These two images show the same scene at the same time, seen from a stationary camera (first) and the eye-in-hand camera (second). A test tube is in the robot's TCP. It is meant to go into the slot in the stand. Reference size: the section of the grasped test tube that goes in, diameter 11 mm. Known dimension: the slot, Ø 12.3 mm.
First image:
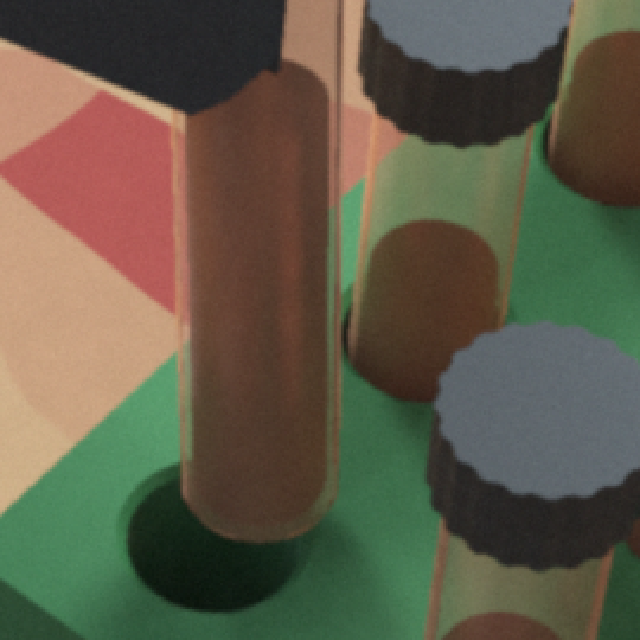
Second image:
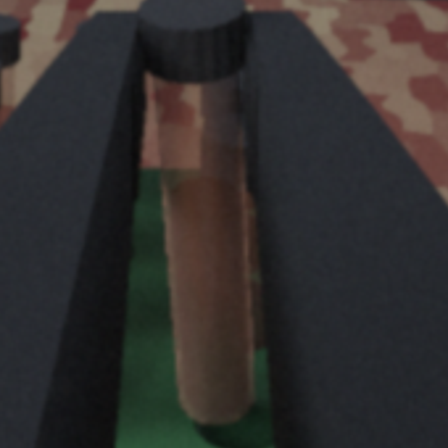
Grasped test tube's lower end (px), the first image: [260, 492]
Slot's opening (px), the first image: [213, 535]
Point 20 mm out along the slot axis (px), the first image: [225, 360]
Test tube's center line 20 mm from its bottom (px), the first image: [258, 279]
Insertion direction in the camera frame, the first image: [0.04, 0.61, 0.79]
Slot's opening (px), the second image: [240, 422]
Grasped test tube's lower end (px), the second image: [217, 399]
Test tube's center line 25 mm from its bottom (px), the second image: [208, 259]
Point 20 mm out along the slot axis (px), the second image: [246, 299]
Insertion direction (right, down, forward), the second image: [-0.03, 0.97, 0.26]
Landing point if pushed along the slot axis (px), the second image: [216, 416]
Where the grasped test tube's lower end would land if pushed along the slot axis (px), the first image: [258, 516]
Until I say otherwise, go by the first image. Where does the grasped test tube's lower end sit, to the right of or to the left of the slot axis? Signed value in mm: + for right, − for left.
+3.1
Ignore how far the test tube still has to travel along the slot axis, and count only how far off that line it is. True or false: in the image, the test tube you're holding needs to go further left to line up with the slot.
True
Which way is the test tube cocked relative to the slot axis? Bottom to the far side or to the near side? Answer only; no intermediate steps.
Near side
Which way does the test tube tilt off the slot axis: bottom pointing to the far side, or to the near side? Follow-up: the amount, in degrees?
9.0° to the near side
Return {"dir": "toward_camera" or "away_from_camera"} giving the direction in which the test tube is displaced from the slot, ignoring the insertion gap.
{"dir": "away_from_camera"}
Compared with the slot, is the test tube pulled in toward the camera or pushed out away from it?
Pushed out
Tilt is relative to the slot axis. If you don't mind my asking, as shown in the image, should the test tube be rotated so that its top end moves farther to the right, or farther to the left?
Its top end should move 3.6° farther to the right.
